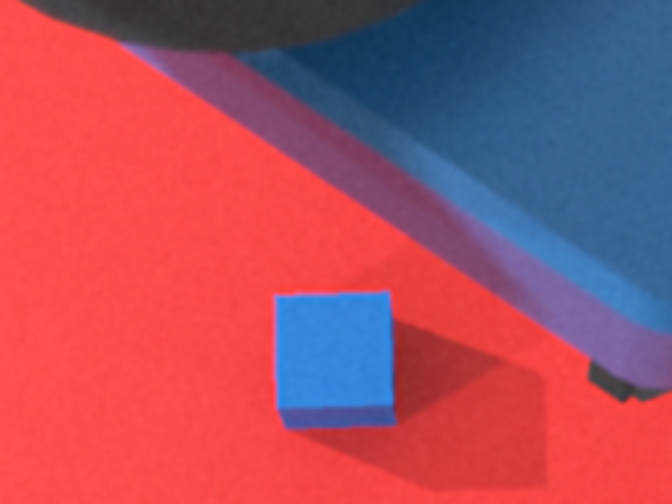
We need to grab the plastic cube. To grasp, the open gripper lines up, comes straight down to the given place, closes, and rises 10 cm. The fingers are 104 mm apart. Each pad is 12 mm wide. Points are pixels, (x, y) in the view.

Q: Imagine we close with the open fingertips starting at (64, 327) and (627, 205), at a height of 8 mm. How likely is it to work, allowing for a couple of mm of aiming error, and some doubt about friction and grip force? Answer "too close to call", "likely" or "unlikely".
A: unlikely
